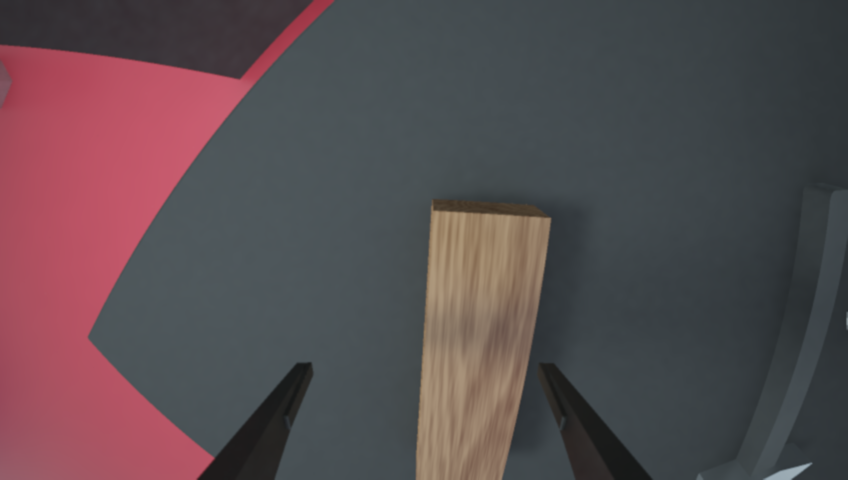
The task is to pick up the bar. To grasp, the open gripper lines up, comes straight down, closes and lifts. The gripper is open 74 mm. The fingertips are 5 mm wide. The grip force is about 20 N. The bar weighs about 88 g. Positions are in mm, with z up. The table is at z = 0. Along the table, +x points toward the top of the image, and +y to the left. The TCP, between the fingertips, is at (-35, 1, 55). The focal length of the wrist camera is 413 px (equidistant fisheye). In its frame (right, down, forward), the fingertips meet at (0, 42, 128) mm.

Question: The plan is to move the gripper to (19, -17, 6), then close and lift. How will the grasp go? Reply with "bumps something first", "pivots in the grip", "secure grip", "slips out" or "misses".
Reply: misses

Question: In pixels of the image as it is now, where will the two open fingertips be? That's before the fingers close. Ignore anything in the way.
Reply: (377, 180) and (559, 182)
